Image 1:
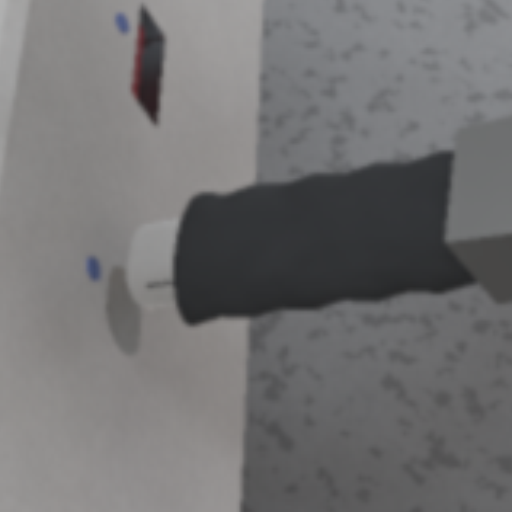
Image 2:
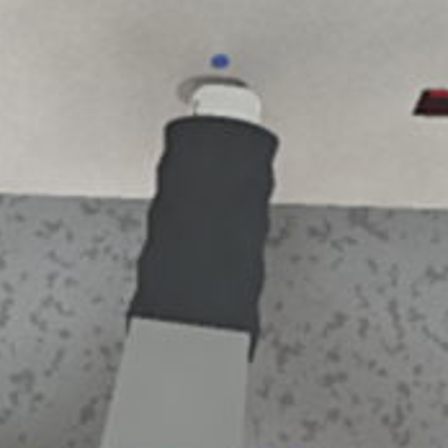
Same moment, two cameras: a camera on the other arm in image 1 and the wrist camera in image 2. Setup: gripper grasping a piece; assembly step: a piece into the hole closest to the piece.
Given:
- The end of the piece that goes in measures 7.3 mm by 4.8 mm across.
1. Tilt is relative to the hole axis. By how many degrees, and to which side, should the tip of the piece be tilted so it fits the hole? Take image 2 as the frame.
9° to the left

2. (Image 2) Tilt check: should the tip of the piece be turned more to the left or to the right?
left

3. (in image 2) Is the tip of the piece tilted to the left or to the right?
The tip is tilted to the right.

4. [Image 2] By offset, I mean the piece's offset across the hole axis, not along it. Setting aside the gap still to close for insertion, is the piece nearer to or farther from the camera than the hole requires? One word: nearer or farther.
nearer

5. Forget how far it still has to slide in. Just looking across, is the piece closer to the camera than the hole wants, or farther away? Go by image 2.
closer

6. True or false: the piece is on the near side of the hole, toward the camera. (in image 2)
True

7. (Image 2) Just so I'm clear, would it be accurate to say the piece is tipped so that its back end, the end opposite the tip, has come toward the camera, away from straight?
Yes

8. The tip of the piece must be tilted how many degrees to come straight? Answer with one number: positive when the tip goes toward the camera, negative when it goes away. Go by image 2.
+4°

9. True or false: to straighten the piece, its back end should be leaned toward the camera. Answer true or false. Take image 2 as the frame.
false

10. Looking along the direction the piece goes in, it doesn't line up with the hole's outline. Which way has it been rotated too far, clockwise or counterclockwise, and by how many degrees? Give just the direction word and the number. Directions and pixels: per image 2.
counterclockwise 5

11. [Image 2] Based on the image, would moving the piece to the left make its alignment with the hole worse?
No

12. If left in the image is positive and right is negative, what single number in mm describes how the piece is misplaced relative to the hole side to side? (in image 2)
-1 mm

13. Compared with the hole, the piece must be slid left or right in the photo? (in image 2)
Left
